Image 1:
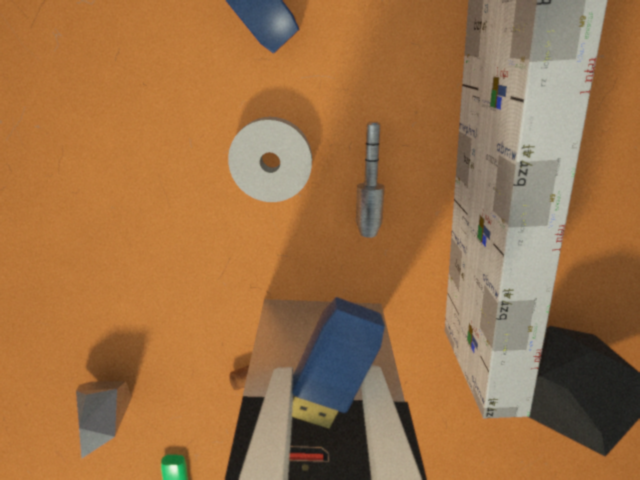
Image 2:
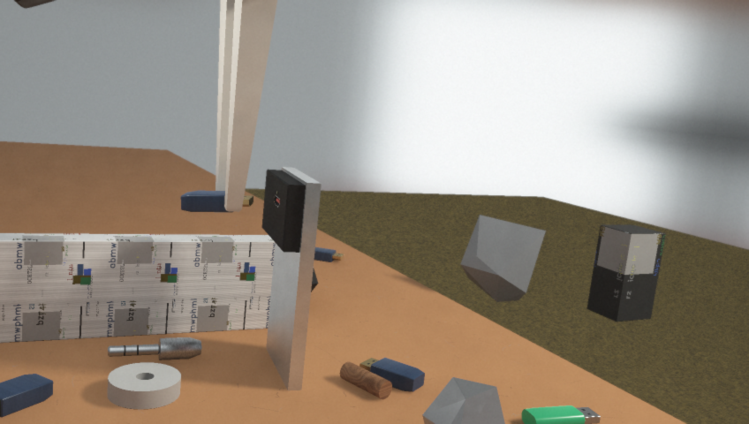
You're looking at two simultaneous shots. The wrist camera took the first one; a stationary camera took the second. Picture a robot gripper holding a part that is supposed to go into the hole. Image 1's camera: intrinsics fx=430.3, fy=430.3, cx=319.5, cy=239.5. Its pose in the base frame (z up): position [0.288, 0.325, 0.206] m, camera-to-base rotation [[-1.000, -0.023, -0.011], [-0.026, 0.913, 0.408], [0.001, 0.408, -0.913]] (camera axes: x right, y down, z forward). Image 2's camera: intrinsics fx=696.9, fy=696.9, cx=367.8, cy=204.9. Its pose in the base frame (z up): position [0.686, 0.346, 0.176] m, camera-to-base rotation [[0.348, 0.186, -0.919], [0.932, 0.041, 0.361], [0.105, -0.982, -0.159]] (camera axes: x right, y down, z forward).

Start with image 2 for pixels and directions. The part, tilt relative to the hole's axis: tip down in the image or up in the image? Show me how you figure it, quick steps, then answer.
Tip at (251, 201)
30 mm back along its center line: (200, 201)
If it were straight, that would be at (198, 199)
The difference has a component of 2.1 px down in the image
At about 1.74 px/mm, that's 2.1 / 1.74 = 1.2 mm
Its back end leans asin(1.2 / 30) = 2° that way, so its tip points up in the image
Final answer: Up

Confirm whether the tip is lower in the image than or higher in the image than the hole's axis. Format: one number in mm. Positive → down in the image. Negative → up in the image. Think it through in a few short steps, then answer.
Tip at (251, 201), hole at (276, 201)
Gap along the axis ≈ 14.9 mm
Pushed straight in, it lands at (276, 202)
Its miss has a component of 1.5 px down in the image
Scale that way ≈ 1.7 px/mm
Offset = 1.5 / 1.7 = 0.9 mm
Final answer: 0.9

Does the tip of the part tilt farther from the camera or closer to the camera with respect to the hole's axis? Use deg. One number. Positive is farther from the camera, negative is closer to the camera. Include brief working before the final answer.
If it were straight, the part would be seen about 79° from end-on
It's seen about 100° from end-on
Its back end leans 100 - 79 = 21° farther from the camera, so its tip points closer to the camera
Final answer: -21

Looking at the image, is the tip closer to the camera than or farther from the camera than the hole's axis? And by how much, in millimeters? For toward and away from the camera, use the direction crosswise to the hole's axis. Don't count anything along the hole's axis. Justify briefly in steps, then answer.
Image 2: tip at (251, 201), hole at (276, 201)
Image 1: tip at (307, 416), hole at (305, 453)
Let g be the gap along the axis, d the offset away from image 2's camera, and s the offset downward in image 2
s ≈ 0.9 mm
In image 2 it looks 14.6 mm out along the axis: 0.98 g + 0.22 d = 14.6
In image 1 it looks 0.1 mm across the axis (right is positive): 0.98 d - 0.18 s = 0.1
Solving: g = 14.8 mm, d = 0.3 mm
Final answer: Farther, 0.3 mm

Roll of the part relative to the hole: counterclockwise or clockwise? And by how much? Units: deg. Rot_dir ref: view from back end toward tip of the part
0°
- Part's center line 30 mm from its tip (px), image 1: (346, 337)
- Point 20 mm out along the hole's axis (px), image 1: (307, 406)
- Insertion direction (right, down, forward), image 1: [-0.05, 0.91, 0.41]
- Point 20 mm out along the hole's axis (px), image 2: (242, 199)
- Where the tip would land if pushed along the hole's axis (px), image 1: (306, 451)
